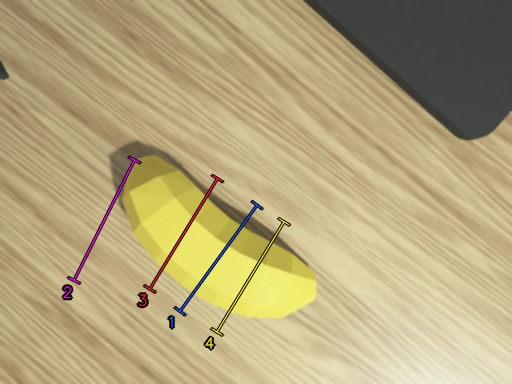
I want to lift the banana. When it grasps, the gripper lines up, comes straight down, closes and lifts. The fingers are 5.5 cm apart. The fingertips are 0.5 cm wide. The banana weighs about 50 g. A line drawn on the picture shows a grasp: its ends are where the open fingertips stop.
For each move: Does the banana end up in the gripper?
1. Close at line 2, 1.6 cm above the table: No.
